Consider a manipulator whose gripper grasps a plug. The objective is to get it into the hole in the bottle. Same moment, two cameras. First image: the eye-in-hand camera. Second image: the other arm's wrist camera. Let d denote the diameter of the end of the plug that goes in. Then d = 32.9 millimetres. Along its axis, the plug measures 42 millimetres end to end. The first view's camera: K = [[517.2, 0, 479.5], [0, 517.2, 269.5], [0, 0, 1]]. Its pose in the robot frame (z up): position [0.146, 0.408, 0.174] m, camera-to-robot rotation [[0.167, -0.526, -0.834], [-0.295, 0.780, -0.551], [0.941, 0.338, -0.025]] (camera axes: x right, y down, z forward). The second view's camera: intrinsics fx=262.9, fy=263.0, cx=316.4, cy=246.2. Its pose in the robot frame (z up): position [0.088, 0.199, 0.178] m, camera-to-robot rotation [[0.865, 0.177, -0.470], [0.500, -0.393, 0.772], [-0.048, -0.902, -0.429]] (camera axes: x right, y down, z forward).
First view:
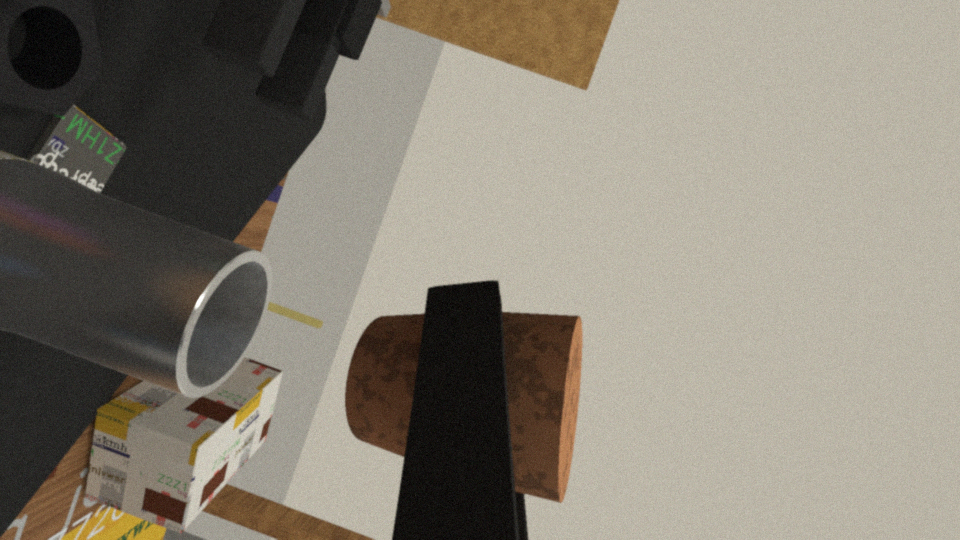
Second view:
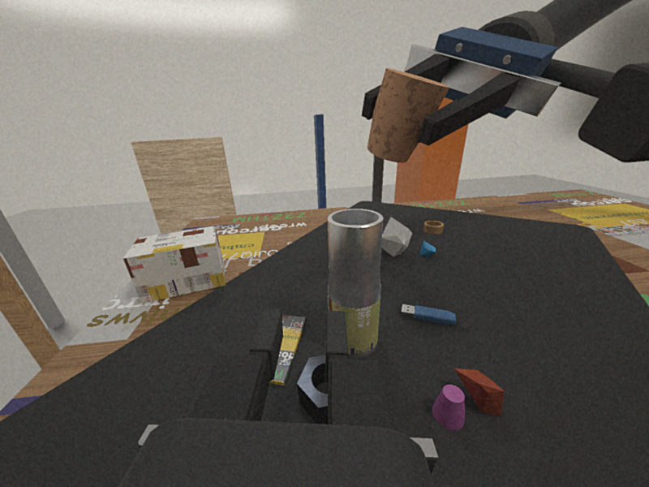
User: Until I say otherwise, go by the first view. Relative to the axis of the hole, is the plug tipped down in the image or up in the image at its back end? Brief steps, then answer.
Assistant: Leading end at (377, 377)
30 mm back along its center line: (513, 397)
If it were straight, that would be at (508, 425)
The difference has a component of 26.9 px up in the image
At about 4.97 px/mm, that's 26.9 / 4.97 = 5.4 mm
Its back end leans asin(5.4 / 30) = 10° that way, so its leading end points down in the image
So: up
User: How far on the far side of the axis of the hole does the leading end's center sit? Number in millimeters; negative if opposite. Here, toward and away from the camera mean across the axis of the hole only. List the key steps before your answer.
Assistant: The first view: leading end at (377, 377), hole at (231, 323)
The second view: leading end at (387, 153), hole at (355, 216)
Let g be the gap along the axis, d the offset away from the first view's camera, and s the offset downward in the first view
s ≈ 0.0 mm
In the first view it looks 31.2 mm out along the axis: 0.92 g + 0.4 d = 31.2
In the second view it looks 19.4 mm across the axis (right is positive): -1.0 d + 0.06 s = 19.4
Solving: g = 42.3 mm, d = -19.4 mm
So: -19.4
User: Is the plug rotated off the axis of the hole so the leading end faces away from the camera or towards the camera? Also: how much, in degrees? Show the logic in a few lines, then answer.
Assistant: If it were straight, the plug would be seen about 82° from end-on
It's seen about 64° from end-on
Its back end leans 82 - 64 = 18° towards the camera, so its leading end points away from the camera
So: 18 degrees away
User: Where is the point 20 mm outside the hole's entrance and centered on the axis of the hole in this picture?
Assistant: (304, 350)
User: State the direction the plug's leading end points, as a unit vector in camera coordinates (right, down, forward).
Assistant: [-0.96, -0.08, 0.28]
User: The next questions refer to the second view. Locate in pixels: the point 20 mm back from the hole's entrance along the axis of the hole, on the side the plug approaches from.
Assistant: (355, 189)
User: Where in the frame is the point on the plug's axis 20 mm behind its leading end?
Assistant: (400, 120)
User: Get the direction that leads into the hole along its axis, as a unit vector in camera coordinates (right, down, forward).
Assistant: [0.05, 0.90, 0.43]
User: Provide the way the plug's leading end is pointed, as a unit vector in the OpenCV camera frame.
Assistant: [-0.22, 0.75, 0.62]
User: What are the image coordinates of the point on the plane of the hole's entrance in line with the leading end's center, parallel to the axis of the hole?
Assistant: (383, 217)
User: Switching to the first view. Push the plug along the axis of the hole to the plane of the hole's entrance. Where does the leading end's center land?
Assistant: (195, 310)
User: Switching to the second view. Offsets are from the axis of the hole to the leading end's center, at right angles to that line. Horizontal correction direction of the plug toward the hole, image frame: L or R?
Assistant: L
